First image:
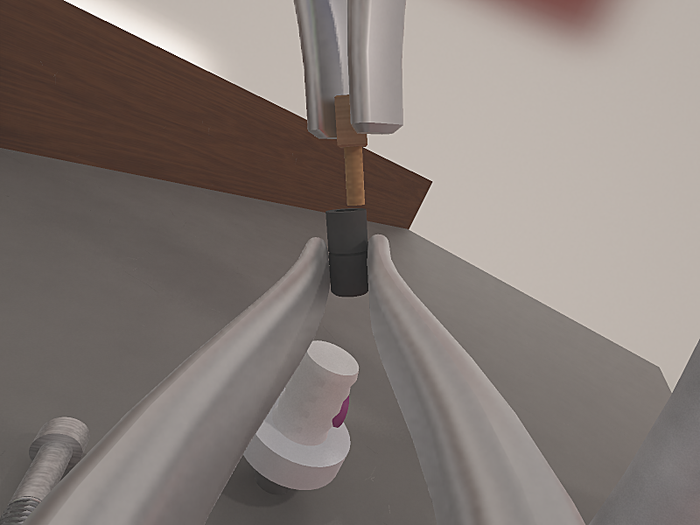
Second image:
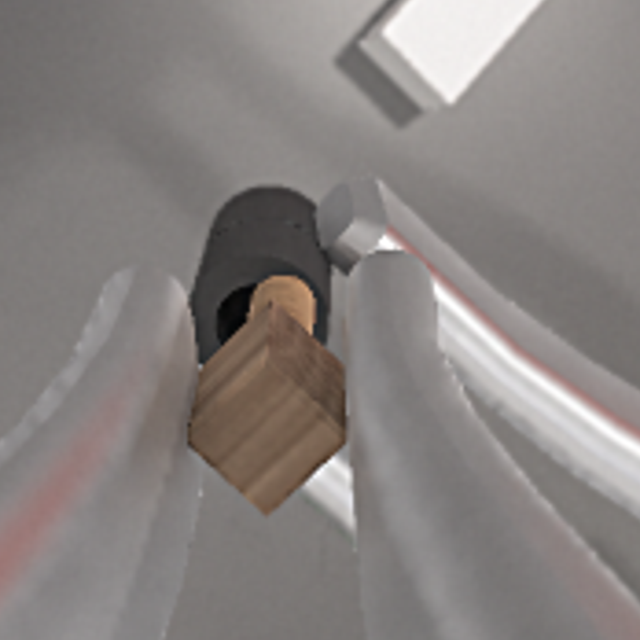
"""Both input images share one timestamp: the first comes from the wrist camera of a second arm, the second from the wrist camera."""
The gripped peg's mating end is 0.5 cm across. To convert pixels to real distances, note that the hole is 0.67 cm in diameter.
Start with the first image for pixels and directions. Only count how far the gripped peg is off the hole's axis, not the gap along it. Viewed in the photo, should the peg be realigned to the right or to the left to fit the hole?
Left
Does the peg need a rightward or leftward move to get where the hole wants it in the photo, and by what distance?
Leftward, 2.9 mm
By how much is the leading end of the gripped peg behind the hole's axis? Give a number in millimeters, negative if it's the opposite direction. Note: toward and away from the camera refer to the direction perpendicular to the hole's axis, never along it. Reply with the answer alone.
-0.2
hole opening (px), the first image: (345, 210)
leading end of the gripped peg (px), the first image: (356, 204)
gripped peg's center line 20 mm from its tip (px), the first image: (352, 130)
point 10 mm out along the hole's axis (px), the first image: (343, 174)
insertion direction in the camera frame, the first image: [0.06, 0.98, 0.21]
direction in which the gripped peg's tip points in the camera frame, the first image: [0.06, 0.98, 0.21]
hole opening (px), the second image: (257, 324)
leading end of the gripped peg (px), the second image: (282, 305)
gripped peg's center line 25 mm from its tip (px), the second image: (268, 419)
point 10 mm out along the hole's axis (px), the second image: (250, 366)
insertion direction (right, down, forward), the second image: [0.02, -0.35, 0.94]
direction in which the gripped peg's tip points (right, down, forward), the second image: [0.02, -0.35, 0.94]
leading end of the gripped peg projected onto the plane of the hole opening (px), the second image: (283, 300)
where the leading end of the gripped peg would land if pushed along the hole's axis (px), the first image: (356, 209)
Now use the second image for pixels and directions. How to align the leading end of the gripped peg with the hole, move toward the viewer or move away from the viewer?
away
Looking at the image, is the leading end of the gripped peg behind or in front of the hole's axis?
in front
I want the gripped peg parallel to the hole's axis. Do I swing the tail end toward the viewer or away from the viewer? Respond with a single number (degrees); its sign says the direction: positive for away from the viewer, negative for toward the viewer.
0.0
